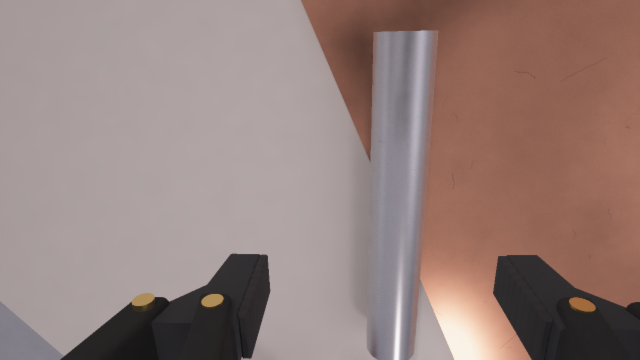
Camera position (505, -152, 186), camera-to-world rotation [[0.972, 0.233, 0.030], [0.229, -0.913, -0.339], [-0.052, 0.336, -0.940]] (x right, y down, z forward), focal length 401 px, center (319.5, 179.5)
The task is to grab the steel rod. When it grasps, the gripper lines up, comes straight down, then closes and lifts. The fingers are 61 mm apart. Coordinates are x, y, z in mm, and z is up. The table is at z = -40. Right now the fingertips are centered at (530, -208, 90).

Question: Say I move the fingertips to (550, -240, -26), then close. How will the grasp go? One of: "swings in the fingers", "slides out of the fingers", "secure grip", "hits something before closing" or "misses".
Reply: secure grip

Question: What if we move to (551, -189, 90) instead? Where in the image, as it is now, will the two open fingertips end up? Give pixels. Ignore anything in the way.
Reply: (361, 230) and (602, 231)

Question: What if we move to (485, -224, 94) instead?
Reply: (98, 292) and (317, 294)

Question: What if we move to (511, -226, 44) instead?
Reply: (233, 235) and (387, 236)

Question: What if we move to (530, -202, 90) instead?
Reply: (273, 253) and (503, 255)

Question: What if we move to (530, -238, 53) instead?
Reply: (271, 284) and (429, 285)

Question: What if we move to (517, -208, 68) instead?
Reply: (243, 225) and (431, 226)
